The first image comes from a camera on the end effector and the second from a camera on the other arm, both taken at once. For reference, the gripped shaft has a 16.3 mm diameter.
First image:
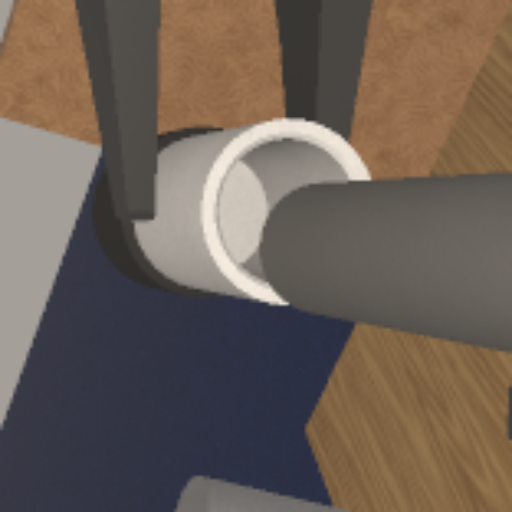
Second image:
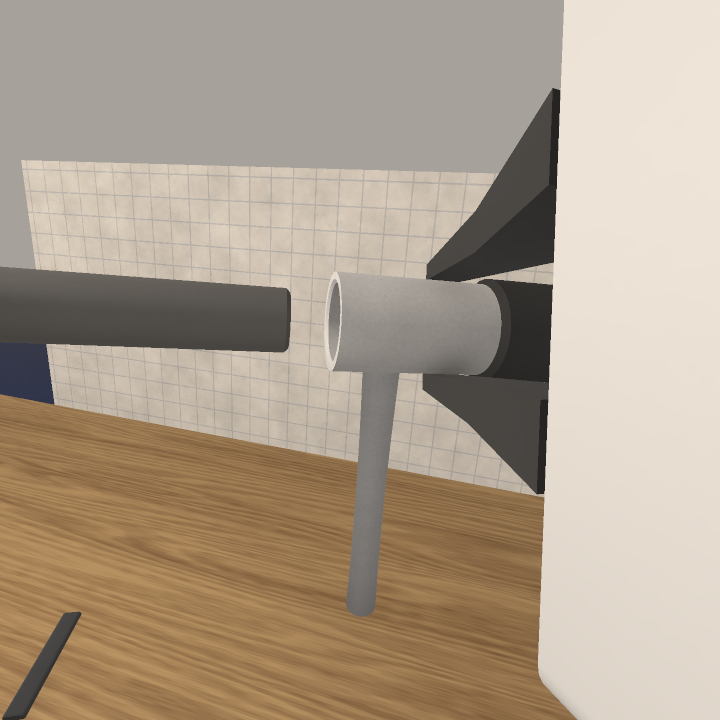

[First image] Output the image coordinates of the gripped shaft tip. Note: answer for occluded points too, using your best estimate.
(318, 248)
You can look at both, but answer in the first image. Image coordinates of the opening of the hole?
(291, 212)
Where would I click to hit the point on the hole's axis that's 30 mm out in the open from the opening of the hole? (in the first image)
(382, 212)
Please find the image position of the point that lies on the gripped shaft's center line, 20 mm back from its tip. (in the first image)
(382, 252)
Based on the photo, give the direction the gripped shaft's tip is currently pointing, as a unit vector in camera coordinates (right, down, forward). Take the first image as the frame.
[-0.34, -0.09, 0.93]
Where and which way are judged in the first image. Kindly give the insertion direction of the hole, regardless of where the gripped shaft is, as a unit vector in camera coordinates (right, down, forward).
[-0.34, -0.09, 0.93]
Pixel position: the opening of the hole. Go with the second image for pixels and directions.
(332, 321)
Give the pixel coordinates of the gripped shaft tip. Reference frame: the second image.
(288, 320)
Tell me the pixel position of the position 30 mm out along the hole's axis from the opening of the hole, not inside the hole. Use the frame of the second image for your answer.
(203, 314)
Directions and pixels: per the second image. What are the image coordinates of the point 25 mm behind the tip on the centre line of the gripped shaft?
(182, 314)
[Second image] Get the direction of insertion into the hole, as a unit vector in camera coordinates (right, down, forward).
[0.97, 0.03, 0.24]
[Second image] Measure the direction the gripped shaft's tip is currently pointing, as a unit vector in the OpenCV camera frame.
[0.97, 0.03, 0.24]
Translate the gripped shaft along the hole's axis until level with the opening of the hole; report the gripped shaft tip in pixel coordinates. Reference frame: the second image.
(329, 322)
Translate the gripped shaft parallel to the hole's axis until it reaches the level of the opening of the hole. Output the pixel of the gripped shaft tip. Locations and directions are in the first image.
(290, 246)
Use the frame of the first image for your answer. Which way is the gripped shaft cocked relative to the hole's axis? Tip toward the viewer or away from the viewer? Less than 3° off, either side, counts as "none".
none
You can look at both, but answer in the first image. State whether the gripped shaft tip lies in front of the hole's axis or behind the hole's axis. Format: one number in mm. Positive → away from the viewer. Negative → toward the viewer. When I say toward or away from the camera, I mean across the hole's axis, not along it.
0.1
